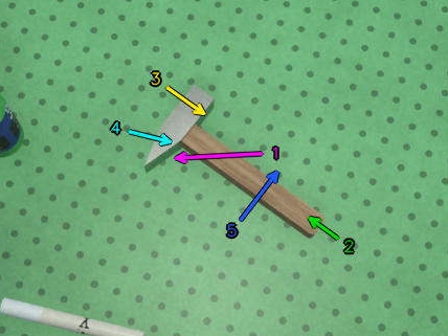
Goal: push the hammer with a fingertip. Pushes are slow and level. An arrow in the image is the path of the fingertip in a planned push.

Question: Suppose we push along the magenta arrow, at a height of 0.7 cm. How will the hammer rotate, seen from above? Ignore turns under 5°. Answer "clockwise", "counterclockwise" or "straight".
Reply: clockwise
